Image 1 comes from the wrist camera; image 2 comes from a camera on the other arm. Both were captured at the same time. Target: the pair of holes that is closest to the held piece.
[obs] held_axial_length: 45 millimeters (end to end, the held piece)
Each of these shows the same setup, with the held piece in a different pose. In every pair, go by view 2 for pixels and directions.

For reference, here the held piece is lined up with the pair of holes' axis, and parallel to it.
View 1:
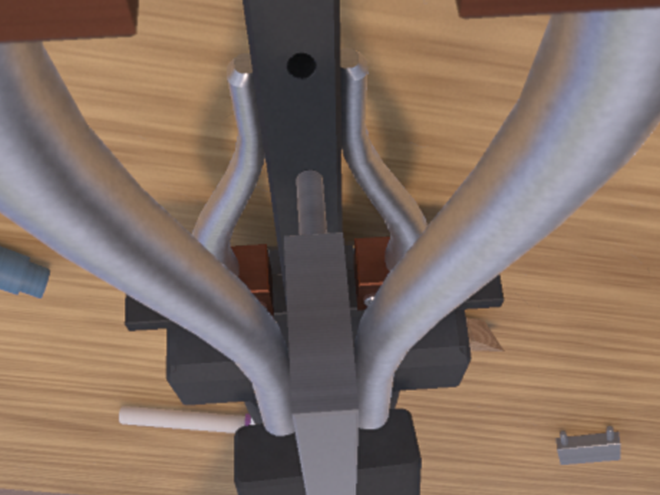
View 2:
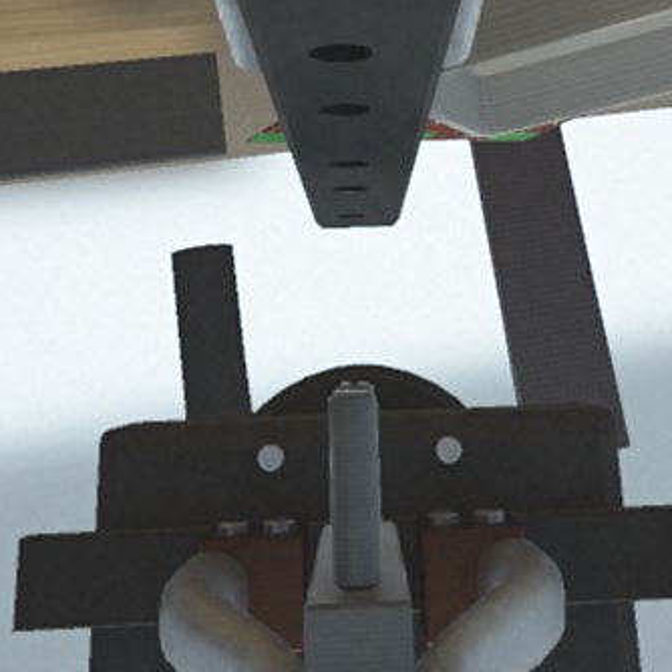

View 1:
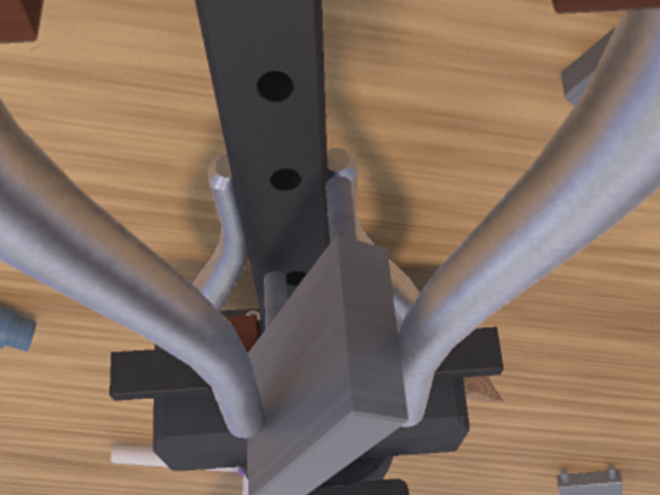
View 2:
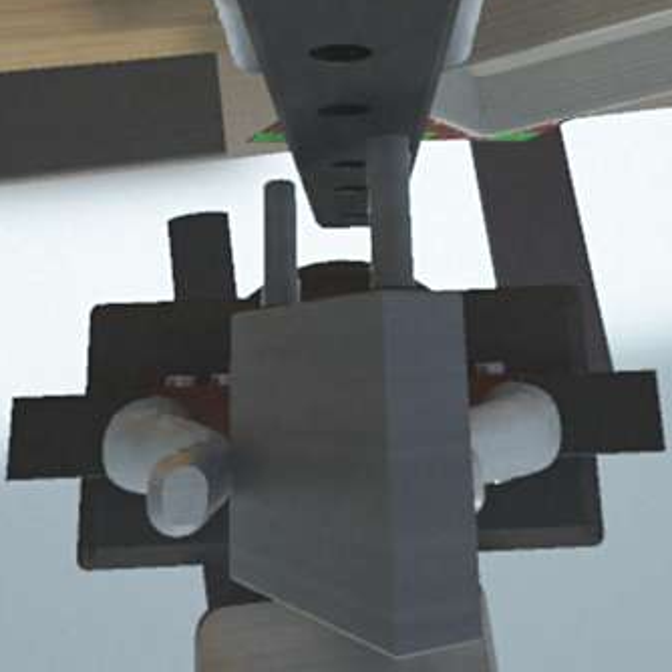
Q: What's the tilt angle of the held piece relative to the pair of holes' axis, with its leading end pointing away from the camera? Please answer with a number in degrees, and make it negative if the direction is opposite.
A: 0.0
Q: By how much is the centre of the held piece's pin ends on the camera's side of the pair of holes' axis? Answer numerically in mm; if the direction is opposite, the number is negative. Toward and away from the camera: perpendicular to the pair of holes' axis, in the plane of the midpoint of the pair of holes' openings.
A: -2.1
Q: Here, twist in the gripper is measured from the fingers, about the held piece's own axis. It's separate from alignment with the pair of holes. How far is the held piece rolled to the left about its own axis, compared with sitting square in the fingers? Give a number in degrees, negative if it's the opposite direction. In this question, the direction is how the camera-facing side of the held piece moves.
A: -28.3
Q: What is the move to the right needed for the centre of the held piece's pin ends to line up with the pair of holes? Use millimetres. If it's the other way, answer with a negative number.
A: 2.2
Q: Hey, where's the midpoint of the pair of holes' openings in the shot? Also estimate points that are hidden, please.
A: [346, 141]
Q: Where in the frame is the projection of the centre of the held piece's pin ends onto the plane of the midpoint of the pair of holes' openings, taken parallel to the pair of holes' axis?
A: [327, 146]

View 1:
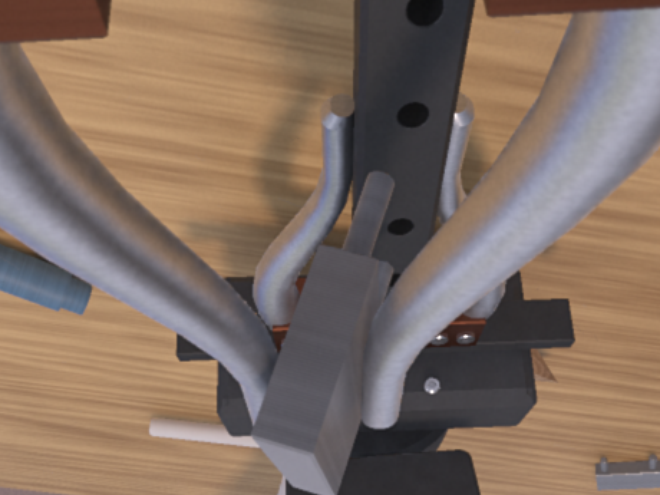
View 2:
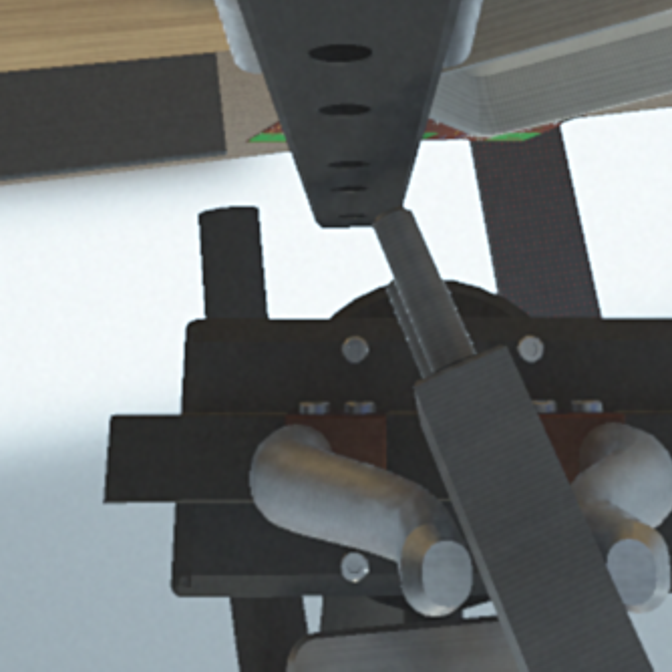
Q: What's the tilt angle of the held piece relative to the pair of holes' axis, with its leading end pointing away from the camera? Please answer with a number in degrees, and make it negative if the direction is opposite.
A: 9.5
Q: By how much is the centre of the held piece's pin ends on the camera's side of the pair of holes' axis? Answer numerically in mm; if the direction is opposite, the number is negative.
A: -1.6
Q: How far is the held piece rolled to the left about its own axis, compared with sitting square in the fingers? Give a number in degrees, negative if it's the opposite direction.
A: 4.5
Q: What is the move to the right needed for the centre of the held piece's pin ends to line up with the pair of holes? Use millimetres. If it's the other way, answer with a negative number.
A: -5.0
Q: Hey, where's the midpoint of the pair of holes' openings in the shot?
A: [346, 141]
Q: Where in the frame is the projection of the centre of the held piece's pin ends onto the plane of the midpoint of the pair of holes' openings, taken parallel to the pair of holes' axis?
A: [391, 142]
